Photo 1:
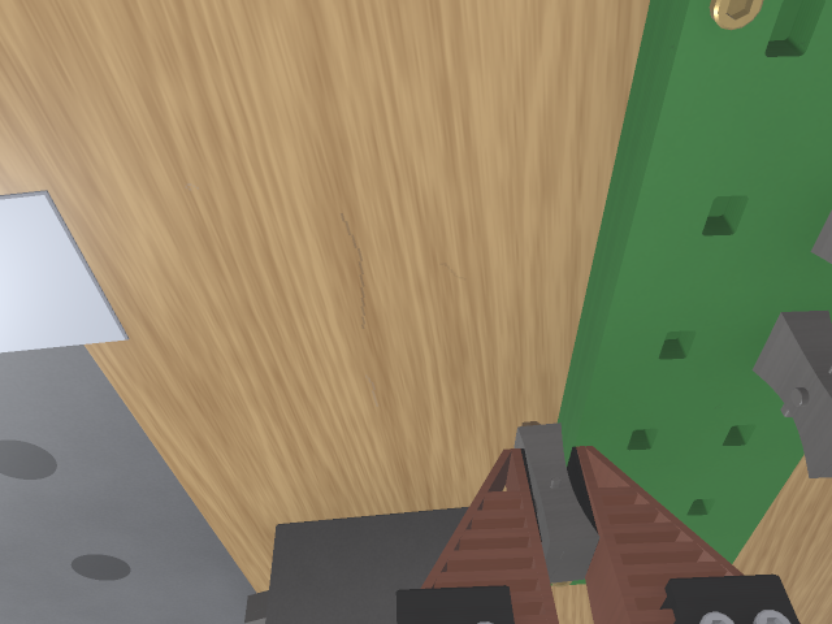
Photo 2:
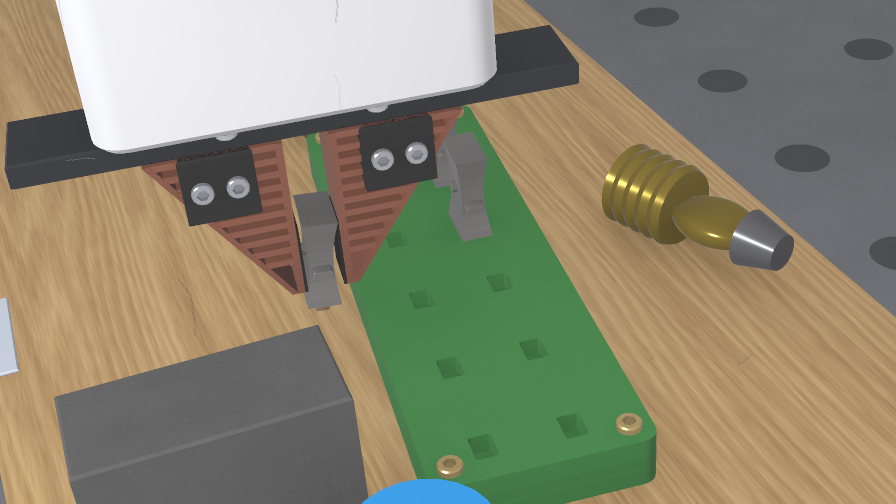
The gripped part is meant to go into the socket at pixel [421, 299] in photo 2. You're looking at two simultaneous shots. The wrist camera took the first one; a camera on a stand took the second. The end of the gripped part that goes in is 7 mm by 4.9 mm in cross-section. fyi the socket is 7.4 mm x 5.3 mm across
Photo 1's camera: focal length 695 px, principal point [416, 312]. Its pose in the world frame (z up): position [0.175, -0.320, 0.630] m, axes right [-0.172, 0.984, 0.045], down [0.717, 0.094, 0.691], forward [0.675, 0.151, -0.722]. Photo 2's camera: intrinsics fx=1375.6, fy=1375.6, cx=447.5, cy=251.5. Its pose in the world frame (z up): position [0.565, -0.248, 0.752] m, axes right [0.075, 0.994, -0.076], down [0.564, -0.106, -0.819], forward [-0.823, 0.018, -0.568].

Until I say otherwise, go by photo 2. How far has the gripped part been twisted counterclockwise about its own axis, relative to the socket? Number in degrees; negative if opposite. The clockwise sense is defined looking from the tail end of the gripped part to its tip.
-1
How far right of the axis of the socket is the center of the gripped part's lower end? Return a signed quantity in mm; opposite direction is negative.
-25.3
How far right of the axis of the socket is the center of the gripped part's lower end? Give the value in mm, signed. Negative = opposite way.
-25.3
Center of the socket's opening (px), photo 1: [642, 439]
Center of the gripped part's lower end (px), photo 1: [528, 428]
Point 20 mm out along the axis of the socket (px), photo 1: [672, 526]
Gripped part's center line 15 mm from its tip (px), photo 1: [547, 492]
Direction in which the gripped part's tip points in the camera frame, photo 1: [-0.12, -0.68, 0.72]
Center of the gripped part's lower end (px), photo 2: [321, 305]
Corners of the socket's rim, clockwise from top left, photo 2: [408, 293], [428, 288], [435, 305], [414, 309]
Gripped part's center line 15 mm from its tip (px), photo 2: [318, 256]
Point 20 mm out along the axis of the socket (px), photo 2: [414, 233]
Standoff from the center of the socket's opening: 0.3 mm
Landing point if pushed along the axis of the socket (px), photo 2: [321, 306]
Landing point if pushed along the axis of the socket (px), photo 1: [528, 427]
